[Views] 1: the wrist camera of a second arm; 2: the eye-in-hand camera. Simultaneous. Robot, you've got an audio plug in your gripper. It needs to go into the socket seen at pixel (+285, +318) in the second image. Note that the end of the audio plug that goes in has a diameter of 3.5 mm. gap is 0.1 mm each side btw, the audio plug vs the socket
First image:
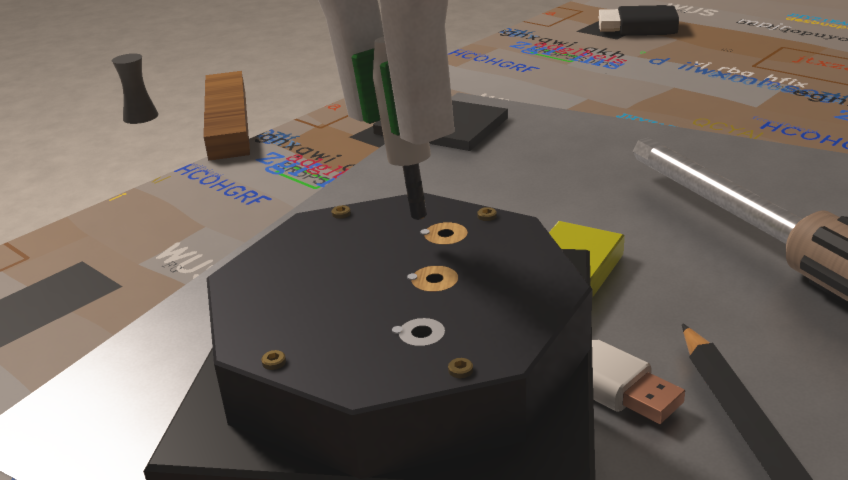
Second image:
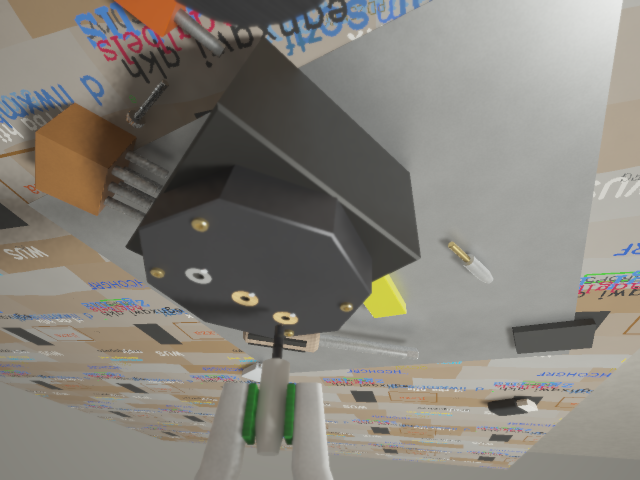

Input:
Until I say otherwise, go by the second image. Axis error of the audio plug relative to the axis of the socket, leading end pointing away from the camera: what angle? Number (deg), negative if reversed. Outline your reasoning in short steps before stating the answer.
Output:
Leading end at (280, 325)
30 mm back along its center line: (271, 417)
If it were straight, that would be at (261, 417)
The difference has a component of 1.2 px toward the camera
At about 0.75 px/mm, that's 1.2 / 0.75 = 1.6 mm
Its tail end leans asin(1.6 / 30) = 3° that way, so its leading end points away from the camera
Answer: 3
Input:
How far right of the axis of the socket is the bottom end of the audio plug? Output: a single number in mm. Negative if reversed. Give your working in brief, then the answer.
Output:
Leading end at (280, 325), socket at (285, 318)
Gap along the axis ≈ 6.6 mm
Pushed straight in, it lands at (283, 309)
Its miss has a component of 3.9 px left
Scale that way ≈ 2.61 px/mm
Offset = 3.9 / 2.61 = 1.5 mm
Answer: -1.5
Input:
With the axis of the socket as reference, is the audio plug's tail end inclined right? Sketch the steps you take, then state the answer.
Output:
Leading end at (280, 325)
30 mm back along its center line: (271, 417)
If it were straight, that would be at (261, 417)
The difference has a component of 9.8 px right
At about 3.35 px/mm, that's 9.8 / 3.35 = 2.9 mm
Its tail end leans asin(2.9 / 30) = 6° that way, so its leading end points left
Answer: Yes
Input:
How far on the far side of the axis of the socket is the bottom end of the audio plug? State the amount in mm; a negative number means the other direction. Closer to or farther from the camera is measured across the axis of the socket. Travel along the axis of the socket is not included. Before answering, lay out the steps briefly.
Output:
The second image: leading end at (280, 325), socket at (285, 318)
The first image: leading end at (419, 217), socket at (445, 233)
Let g be the gap along the axis, d the offset away from the second image's camera, and s the offset to the right in the second image
s ≈ -1.5 mm
In the second image it looks 2.9 mm out along the axis: 0.89 g + 0.45 d = 2.9
In the first image it looks -5.5 mm across the axis (right is positive): 0.93 d - 0.38 s = -5.5
Solving: g = 6.6 mm, d = -6.5 mm
Answer: -6.5
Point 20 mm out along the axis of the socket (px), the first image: (441, 151)
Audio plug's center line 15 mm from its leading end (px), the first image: (408, 152)
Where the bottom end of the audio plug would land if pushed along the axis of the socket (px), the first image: (421, 243)
